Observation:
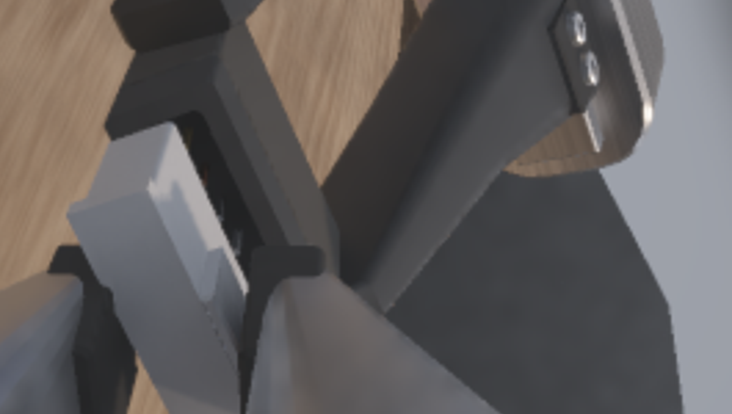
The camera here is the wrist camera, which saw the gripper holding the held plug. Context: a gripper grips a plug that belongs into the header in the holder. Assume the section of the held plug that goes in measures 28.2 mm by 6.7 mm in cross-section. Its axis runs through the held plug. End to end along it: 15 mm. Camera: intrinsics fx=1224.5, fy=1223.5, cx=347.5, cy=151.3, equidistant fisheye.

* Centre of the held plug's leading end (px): [199, 260]
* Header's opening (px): [225, 243]
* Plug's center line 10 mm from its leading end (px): [187, 318]
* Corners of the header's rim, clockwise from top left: [131, 133], [199, 107], [313, 343], [249, 364]
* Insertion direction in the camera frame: [0.00, -0.43, 0.90]
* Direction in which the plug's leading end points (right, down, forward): [0.00, -0.43, 0.90]
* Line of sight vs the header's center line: 30°
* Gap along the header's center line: 7.7 mm

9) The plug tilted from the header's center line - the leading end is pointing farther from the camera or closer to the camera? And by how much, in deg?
0°

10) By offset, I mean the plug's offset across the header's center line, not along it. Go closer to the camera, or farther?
Farther.

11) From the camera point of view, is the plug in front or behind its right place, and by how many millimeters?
In front, 2.1 mm

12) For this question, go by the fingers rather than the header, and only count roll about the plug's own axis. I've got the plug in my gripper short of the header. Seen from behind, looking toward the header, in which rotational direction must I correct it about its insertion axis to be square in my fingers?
Clockwise

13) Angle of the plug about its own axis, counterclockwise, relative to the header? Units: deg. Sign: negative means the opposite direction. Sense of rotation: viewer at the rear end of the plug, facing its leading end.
-2
